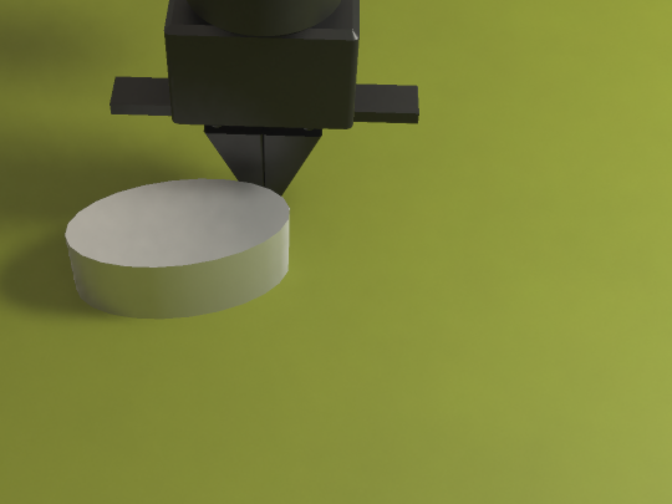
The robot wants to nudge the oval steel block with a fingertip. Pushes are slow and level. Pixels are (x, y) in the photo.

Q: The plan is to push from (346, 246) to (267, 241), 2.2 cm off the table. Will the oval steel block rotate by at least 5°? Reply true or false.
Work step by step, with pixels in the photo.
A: In the photo, it goes mostly left.
The center of mass is at (181, 248). Projected to the push's height, it's at (180, 237).
The push's line passes through the center of mass.
Pushing left, through the center of mass, slides it with almost no turn.
Answer: false
